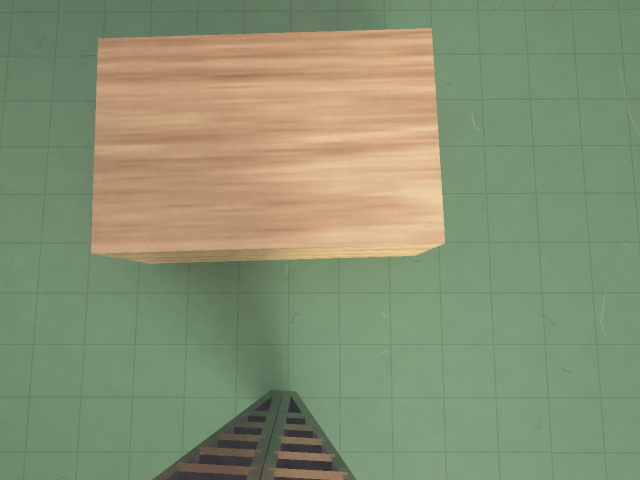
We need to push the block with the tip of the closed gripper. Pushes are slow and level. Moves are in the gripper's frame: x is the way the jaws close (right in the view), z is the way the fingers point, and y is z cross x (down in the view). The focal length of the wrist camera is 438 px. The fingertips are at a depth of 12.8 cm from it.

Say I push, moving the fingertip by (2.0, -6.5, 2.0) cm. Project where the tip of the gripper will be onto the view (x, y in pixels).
(361, 185)

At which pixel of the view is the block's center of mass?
(274, 159)

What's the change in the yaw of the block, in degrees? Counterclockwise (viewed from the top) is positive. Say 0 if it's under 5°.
28

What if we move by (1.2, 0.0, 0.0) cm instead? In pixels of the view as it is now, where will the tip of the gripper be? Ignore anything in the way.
(322, 412)

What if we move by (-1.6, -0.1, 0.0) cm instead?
(229, 403)
